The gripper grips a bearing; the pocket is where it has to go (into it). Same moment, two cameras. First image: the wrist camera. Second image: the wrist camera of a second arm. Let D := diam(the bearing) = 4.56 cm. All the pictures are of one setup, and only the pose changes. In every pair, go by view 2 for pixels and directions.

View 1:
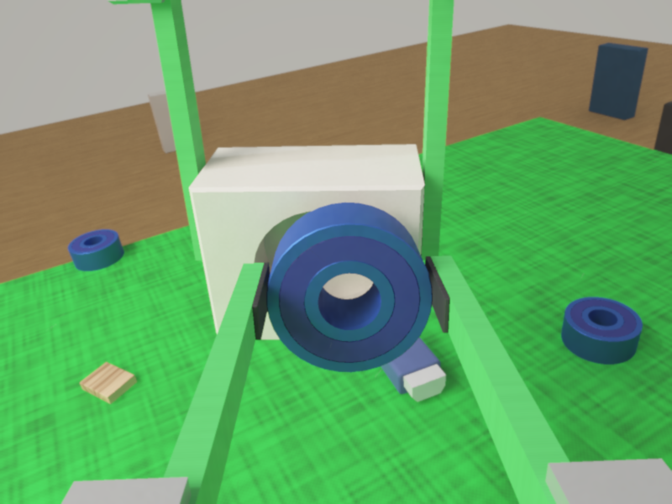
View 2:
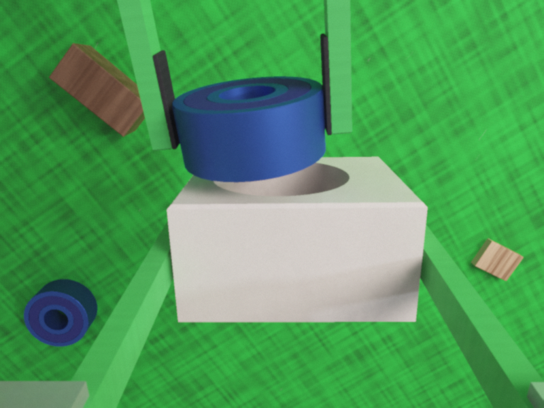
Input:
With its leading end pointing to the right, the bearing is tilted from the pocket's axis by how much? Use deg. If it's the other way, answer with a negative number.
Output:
4.8
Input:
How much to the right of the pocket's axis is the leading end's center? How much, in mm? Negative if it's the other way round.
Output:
-9
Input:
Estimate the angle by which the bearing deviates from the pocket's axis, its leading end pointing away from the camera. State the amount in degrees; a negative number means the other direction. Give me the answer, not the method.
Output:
8.4

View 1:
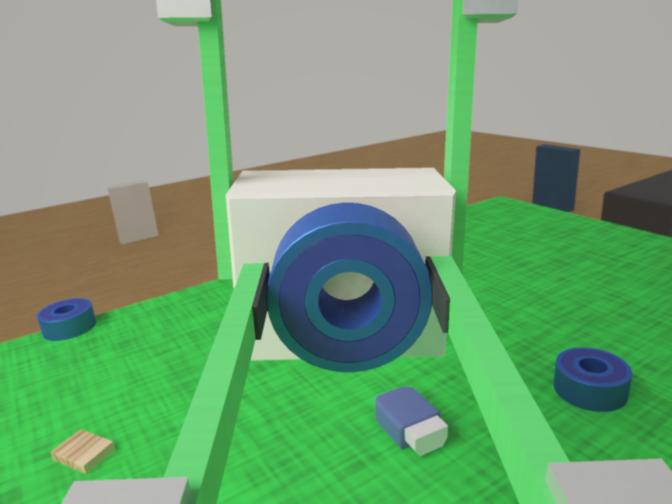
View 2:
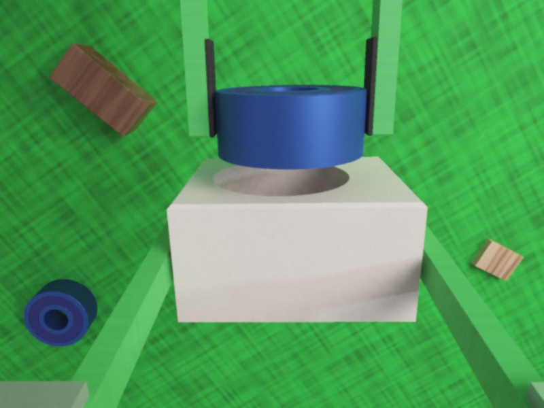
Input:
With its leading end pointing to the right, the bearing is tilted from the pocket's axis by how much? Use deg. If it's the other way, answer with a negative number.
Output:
0.0
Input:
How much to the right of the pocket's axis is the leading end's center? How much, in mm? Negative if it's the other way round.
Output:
3
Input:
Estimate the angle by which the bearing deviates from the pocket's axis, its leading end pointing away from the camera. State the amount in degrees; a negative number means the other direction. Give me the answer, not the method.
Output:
0.0

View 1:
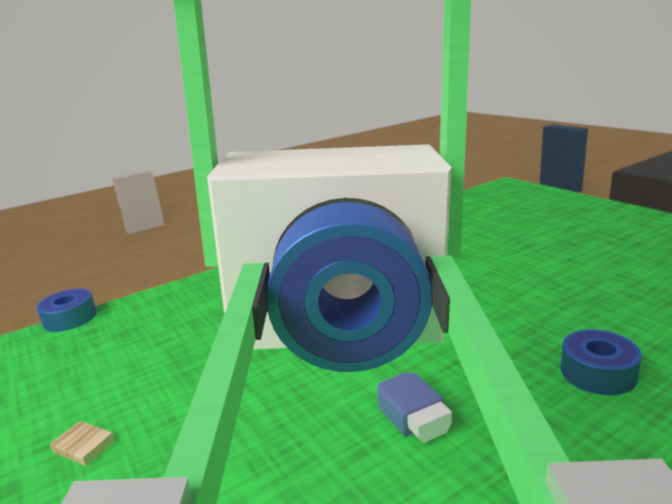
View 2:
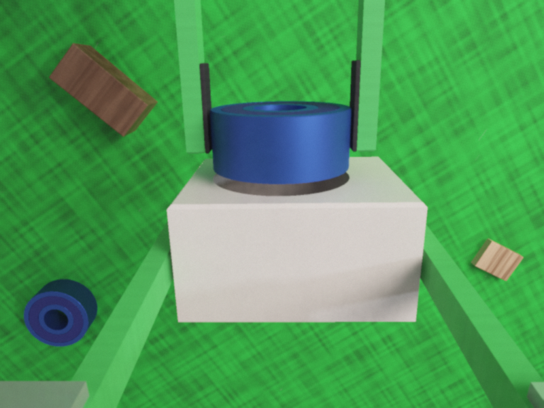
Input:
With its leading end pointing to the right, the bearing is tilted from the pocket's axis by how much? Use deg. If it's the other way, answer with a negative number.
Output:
0.0
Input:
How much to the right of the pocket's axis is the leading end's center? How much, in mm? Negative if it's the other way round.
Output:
0
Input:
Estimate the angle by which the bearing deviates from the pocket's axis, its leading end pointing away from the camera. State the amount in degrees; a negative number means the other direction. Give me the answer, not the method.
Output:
0.0
